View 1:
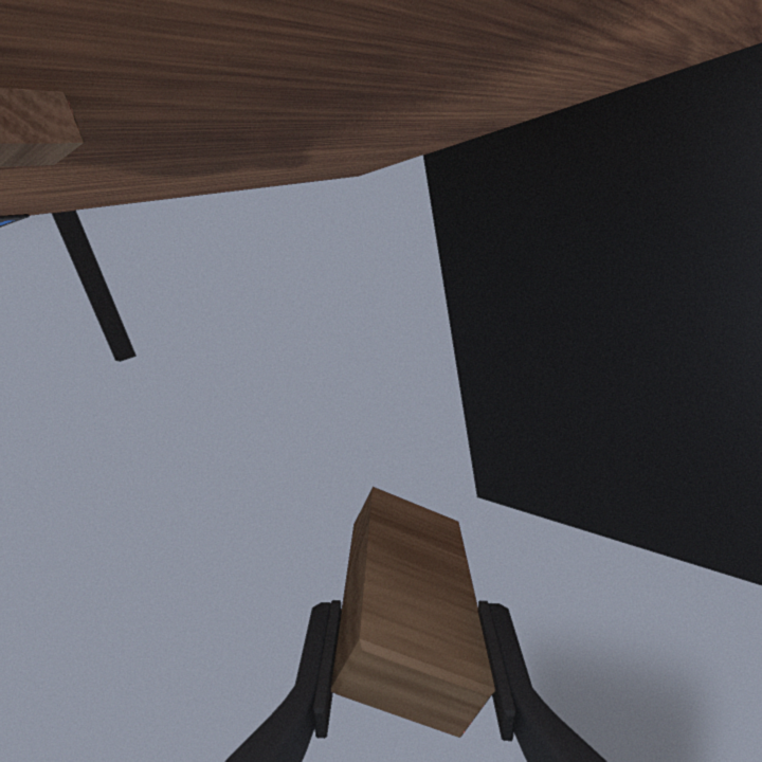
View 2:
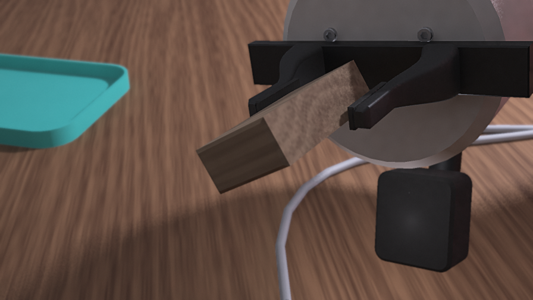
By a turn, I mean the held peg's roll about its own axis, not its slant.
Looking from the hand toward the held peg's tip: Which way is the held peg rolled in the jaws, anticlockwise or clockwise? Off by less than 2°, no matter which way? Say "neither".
Clockwise
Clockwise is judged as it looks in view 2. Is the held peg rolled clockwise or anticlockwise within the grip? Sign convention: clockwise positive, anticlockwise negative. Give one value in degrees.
-25
